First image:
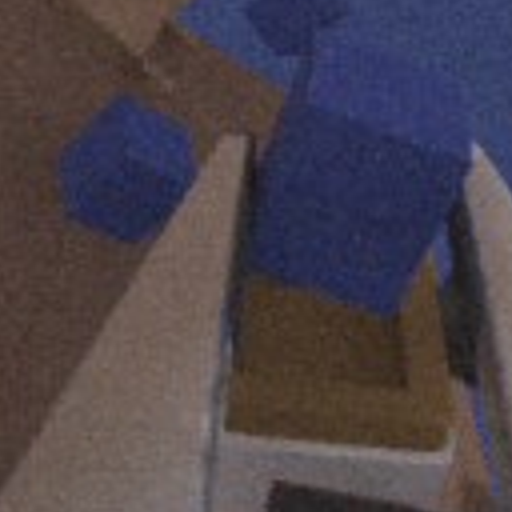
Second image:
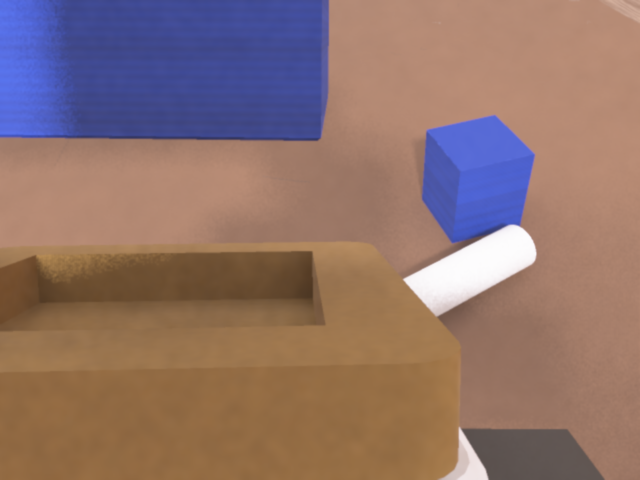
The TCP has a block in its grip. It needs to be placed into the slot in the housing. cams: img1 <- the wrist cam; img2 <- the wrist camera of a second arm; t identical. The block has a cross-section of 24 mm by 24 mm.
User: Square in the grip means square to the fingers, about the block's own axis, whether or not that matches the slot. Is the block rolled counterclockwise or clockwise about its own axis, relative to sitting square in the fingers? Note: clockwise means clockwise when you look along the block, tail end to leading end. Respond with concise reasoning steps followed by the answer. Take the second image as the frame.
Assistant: Across its leading end, its midline runs from [20, 111] to [325, 115]
Square in the fingers, that would run from [17, 112] to [325, 114]
So it's rolled about 2° clockwise
Answer: Clockwise

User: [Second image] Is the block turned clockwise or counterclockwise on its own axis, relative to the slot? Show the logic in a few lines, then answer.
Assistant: Across its leading end, its midline runs from [20, 111] to [325, 115]
Matched to the slot, that would run from [15, 113] to [325, 113]
So it's rolled about 4° clockwise
Answer: Clockwise

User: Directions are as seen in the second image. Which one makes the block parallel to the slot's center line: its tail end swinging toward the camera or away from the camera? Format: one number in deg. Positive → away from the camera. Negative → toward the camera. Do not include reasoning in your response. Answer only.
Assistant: +11

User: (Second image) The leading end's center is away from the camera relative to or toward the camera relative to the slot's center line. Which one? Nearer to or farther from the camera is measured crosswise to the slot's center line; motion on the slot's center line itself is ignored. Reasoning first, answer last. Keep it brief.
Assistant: The second image: leading end at [172, 113], slot at [140, 280]
The first image: leading end at [318, 245], slot at [317, 321]
Let g be the gap along the axis, d the offset away from the second image's camera, and s the offset to the right in the second image
s ≈ 3.0 mm
In the second image it looks 12.8 mm out along the axis: 0.98 g + 0.19 d - 0.01 s = 12.8
In the first image it looks -2.3 mm across the axis (right is positive): -0.93 d - 0.37 s = -2.3
Solving: g = 12.8 mm, d = 1.3 mm
Answer: Away

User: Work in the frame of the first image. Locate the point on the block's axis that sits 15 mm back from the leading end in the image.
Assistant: [354, 168]

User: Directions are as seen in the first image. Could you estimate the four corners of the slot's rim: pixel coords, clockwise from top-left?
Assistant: [234, 258], [396, 277], [409, 391], [226, 372]

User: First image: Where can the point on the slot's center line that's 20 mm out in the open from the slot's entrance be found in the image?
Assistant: [339, 219]

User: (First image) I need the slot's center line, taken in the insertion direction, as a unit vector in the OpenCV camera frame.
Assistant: [-0.18, 0.80, 0.58]

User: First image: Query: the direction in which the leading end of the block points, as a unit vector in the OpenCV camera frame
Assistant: [-0.37, 0.76, 0.54]

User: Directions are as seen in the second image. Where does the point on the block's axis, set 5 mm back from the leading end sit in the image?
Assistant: [167, 46]

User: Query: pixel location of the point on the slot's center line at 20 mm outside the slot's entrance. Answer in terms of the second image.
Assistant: [126, 12]

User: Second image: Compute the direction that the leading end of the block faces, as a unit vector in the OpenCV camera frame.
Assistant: [-0.01, 0.94, 0.33]

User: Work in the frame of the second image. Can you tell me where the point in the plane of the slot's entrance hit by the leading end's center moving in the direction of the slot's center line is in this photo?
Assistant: [178, 275]

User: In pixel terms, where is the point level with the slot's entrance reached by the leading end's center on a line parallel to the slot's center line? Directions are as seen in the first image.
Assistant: [305, 309]
